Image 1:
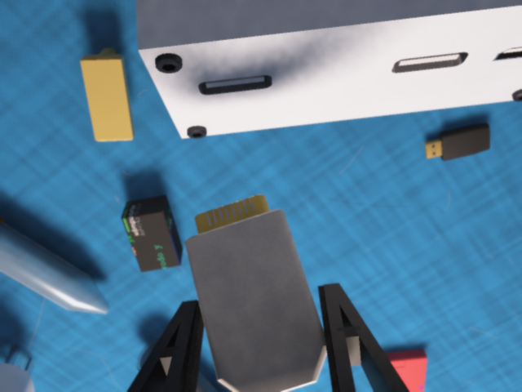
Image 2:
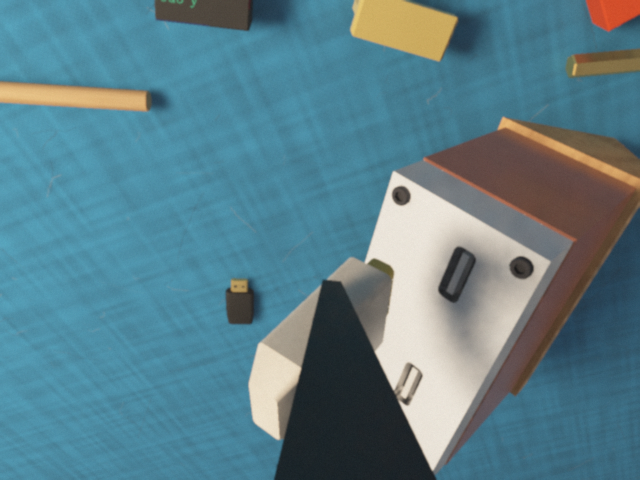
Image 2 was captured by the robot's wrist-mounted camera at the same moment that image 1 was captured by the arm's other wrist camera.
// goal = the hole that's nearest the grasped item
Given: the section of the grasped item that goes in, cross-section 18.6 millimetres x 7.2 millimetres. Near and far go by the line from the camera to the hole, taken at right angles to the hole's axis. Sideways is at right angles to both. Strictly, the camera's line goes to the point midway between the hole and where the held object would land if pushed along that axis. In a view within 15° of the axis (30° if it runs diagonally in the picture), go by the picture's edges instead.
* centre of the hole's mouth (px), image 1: [235, 85]
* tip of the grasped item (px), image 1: [230, 208]
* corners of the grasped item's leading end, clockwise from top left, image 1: [192, 215], [263, 192], [267, 202], [199, 224]
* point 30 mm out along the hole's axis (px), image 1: [247, 197]
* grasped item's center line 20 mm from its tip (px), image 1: [251, 283]
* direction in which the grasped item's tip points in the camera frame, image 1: [-0.28, -0.88, 0.39]
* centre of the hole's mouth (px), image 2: [456, 275]
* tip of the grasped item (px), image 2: [380, 287]
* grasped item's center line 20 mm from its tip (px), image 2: [335, 335]
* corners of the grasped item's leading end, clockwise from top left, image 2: [371, 254], [395, 266], [388, 317], [365, 305]
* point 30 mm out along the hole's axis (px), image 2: [397, 316]
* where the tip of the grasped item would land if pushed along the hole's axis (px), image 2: [441, 249]
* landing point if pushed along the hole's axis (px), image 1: [220, 99]
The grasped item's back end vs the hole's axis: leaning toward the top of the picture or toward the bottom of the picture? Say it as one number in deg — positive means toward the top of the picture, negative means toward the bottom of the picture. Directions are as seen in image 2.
-12
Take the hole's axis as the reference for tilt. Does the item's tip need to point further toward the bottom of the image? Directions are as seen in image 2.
Yes
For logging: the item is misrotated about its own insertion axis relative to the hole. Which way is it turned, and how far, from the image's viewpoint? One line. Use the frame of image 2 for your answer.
counterclockwise 5 degrees
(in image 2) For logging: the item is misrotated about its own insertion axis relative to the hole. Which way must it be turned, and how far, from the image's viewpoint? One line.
clockwise 5 degrees
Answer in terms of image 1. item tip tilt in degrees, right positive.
-10
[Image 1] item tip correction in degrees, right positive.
10
